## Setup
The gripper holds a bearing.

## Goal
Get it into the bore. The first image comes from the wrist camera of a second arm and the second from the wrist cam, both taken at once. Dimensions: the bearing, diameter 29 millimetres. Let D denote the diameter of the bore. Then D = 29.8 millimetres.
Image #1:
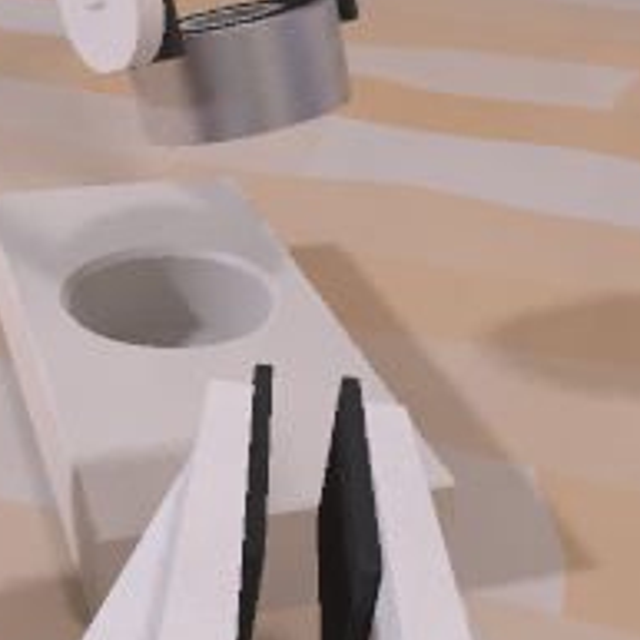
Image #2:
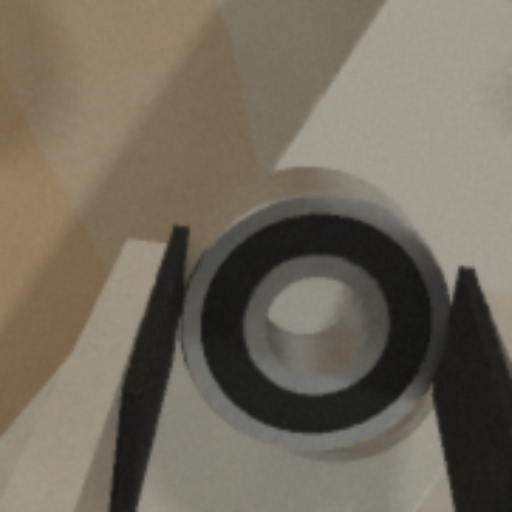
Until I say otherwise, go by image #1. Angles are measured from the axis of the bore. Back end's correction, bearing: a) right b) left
a
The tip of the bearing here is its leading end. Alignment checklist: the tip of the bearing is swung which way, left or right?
right
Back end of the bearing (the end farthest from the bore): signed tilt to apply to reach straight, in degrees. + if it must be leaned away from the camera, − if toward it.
-10.1°
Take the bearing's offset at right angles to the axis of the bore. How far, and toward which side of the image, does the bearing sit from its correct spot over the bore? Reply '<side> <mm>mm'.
right 10.3mm
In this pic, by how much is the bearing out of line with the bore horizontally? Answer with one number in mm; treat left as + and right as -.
-10.3 mm
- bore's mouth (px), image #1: [171, 293]
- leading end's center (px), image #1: [248, 116]
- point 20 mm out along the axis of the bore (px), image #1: [172, 164]
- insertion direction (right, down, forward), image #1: [-0.05, 0.84, 0.53]
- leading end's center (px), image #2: [305, 289]
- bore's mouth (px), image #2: [337, 346]
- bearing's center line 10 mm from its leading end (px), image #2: [314, 316]
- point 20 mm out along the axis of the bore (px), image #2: [352, 355]
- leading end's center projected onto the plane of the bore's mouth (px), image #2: [291, 288]
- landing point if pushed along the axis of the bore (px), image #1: [242, 296]
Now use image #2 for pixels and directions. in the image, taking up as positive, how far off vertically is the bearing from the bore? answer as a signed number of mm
+8.2 mm
